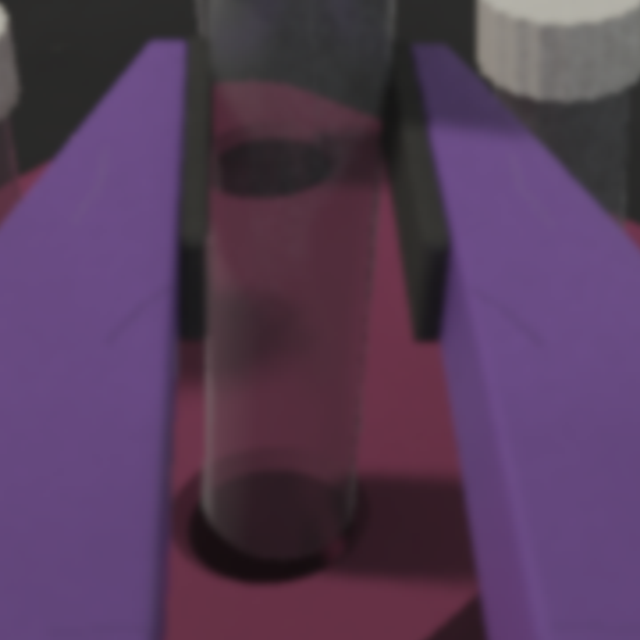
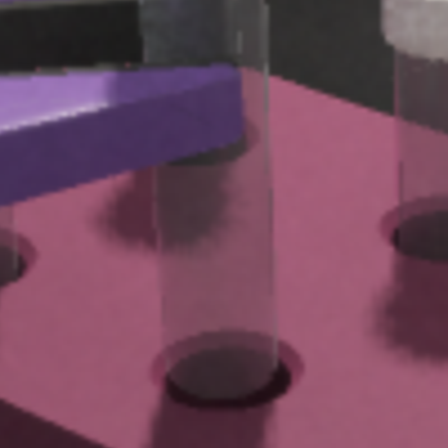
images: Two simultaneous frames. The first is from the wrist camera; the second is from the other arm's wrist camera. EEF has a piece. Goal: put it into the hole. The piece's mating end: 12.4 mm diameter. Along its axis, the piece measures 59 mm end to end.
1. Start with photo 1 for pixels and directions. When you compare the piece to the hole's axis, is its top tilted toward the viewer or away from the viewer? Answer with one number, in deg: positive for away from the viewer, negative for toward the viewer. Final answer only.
-0.9
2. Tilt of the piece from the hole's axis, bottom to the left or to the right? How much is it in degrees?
5.9 degrees left
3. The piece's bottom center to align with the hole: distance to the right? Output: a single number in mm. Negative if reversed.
-0.8
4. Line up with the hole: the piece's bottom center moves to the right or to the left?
Left
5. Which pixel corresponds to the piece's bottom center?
[278, 511]
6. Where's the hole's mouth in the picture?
[268, 513]
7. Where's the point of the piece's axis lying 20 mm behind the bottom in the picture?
[288, 323]
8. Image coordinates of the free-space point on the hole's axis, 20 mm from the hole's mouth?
[250, 326]
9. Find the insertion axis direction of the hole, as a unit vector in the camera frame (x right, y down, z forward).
[0.10, 0.89, 0.44]
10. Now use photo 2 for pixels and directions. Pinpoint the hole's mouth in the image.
[227, 369]
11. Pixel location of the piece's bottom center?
[222, 368]
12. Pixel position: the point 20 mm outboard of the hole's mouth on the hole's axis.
[219, 208]
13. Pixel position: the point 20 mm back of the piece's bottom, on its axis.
[214, 216]
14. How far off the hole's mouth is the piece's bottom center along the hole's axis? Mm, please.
0.7 mm
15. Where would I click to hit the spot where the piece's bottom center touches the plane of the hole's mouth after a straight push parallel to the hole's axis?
[222, 373]
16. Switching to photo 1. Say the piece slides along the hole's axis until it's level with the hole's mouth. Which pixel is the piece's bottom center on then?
[278, 517]
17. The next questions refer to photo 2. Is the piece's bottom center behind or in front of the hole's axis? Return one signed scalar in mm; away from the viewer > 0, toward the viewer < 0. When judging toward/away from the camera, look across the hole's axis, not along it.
-0.9
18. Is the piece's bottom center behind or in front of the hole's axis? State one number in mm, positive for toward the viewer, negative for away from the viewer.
0.9
